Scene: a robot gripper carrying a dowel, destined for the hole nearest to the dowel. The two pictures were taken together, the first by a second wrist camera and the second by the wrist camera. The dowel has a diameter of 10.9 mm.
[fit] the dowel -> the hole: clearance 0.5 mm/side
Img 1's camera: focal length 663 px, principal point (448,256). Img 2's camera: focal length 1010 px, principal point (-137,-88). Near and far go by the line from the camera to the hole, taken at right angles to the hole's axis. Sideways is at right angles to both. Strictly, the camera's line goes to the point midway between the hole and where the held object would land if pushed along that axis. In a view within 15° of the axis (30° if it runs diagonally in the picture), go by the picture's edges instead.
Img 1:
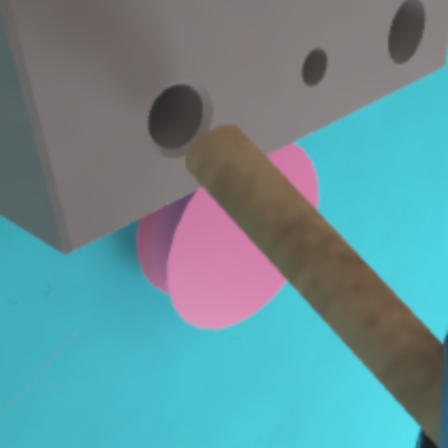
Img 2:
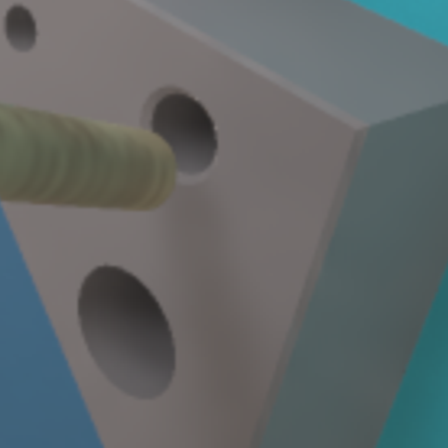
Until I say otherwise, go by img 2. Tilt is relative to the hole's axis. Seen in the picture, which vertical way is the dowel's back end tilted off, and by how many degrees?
Up, 11°
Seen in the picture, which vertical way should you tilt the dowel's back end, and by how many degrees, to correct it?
Down, 11°
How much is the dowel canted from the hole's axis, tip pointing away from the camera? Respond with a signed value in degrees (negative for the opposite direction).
19
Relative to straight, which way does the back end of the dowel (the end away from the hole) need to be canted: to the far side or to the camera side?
Far side
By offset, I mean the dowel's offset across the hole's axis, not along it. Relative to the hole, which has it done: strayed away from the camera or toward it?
toward
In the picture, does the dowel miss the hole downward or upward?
It misses downward in the picture.
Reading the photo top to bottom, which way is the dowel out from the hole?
Toward the bottom
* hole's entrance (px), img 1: (181,119)
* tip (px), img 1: (214,149)
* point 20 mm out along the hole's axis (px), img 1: (268,160)
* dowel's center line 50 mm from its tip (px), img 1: (423,375)
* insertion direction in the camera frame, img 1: [-0.85, -0.40, 0.34]
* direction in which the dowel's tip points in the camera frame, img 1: [-0.69, -0.70, 0.17]
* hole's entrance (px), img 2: (177,135)
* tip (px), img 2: (139,169)
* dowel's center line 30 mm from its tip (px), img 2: (11,153)
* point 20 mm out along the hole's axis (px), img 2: (77,162)
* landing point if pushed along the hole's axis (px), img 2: (198,152)
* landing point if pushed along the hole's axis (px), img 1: (162,124)
